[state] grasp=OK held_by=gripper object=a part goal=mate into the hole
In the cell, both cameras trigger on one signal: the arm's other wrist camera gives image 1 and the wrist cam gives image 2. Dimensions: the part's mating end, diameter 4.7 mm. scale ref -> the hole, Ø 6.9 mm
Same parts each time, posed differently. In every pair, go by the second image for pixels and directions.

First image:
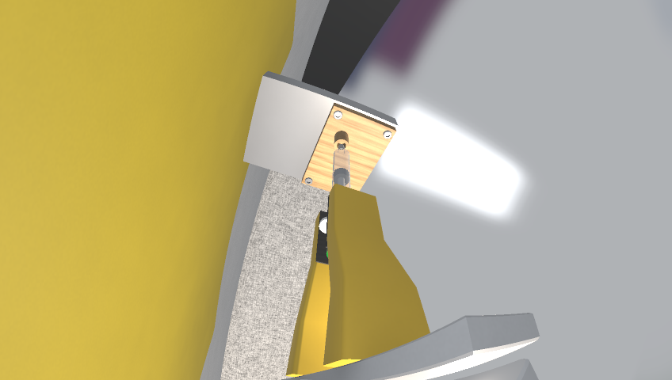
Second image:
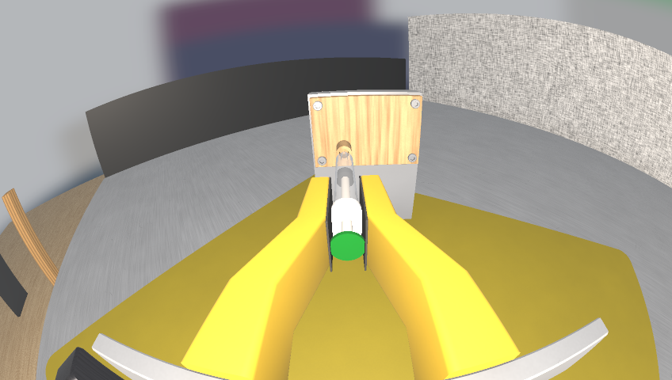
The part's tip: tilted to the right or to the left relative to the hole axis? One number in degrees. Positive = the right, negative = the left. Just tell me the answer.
0
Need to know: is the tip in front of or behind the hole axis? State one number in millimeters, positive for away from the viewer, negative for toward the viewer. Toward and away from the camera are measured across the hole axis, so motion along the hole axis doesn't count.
0.0

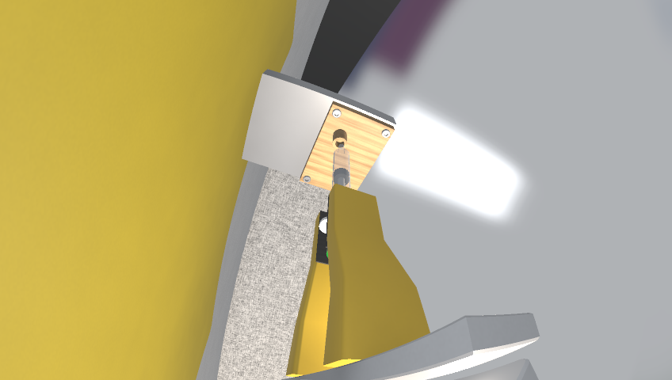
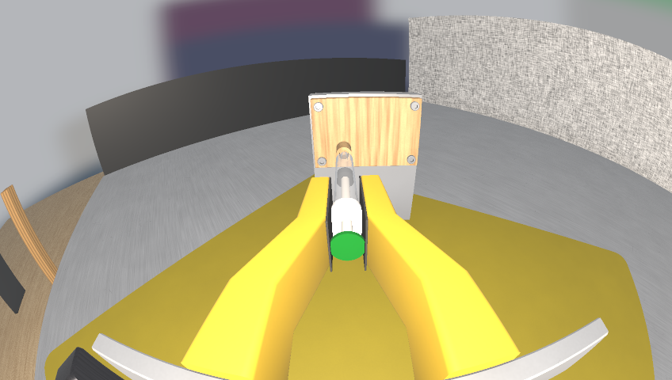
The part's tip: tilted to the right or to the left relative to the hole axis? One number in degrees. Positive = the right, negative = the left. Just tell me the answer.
0
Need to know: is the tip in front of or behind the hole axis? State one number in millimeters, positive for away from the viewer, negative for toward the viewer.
-1.3
